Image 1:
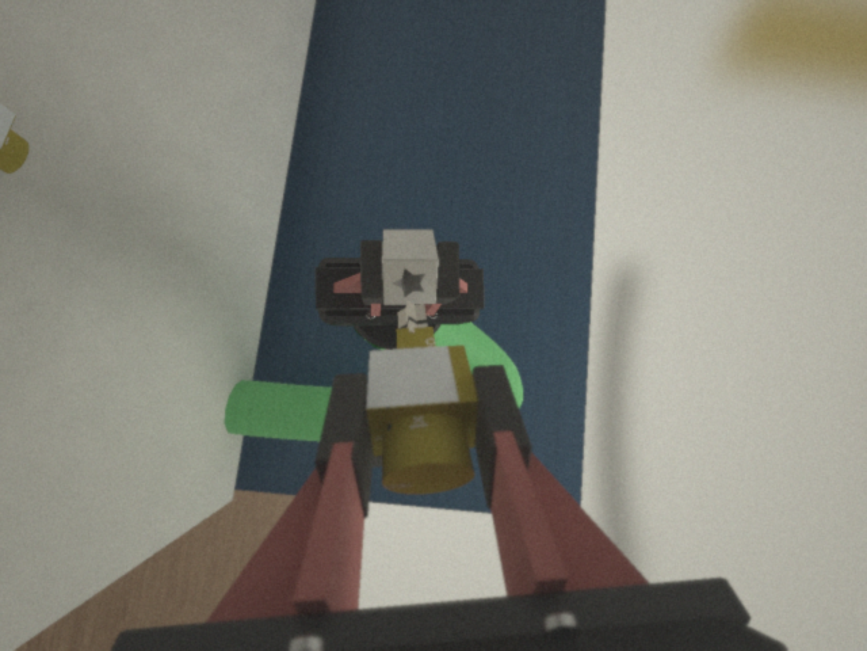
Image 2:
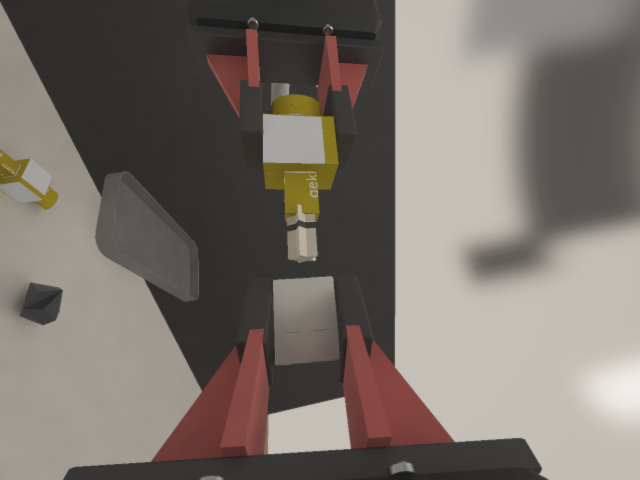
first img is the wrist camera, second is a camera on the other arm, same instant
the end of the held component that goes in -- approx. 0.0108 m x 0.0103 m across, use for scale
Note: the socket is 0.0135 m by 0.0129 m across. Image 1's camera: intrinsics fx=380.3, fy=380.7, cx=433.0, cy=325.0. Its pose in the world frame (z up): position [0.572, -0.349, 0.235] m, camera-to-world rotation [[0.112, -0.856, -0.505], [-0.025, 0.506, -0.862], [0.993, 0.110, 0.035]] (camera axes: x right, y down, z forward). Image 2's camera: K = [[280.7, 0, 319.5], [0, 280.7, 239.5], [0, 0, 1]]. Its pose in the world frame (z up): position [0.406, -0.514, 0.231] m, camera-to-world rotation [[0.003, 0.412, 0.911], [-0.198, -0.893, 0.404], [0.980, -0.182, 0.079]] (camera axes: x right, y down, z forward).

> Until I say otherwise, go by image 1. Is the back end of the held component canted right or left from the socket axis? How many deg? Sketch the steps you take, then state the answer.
Tip at (412, 311)
50 mm back along its center line: (422, 409)
If it were straight, that would be at (419, 414)
The difference has a component of 2.9 px right
At about 3.56 px/mm, that's 2.9 / 3.56 = 0.8 mm
Its back end leans asin(0.8 / 50) = 1° that way, so its tip points left
Final answer: Right, 1°
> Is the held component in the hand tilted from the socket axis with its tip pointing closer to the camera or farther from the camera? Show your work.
Tip at (412, 311)
50 mm back along its center line: (422, 409)
If it were straight, that would be at (419, 414)
The difference has a component of 4.4 px closer to the camera
At about 2.32 px/mm, that's 4.4 / 2.32 = 1.9 mm
Its back end leans asin(1.9 / 50) = 2° that way, so its tip points farther from the camera
Final answer: Farther
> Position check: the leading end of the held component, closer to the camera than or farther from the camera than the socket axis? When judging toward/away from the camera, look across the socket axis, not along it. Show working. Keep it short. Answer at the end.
Image 1: tip at (412, 311), socket at (410, 283)
Image 2: tip at (303, 259), socket at (302, 282)
Let g be the gap along the axis, d the offset away from image 1's camera, and s the offset to the right in image 1
s ≈ 0.2 mm
In image 1 it looks 10.8 mm out along the axis: 0.52 g + 0.85 d = 10.8
In image 2 it looks 8.4 mm out along the axis: 0.99 g + 0.16 d - 0.02 s = 8.4
Solving: g = 7.1 mm, d = 8.3 mm
Final answer: Farther
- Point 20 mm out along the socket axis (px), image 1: (412, 313)
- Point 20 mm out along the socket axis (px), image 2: (299, 233)
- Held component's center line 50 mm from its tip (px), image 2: (298, 145)
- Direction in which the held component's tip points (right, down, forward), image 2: [0.07, 0.94, -0.34]
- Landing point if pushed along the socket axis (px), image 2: (305, 278)
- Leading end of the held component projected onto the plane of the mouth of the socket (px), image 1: (411, 300)
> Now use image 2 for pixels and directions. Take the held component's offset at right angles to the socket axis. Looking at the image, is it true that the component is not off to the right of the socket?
No
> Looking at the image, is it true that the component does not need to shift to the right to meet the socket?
Yes
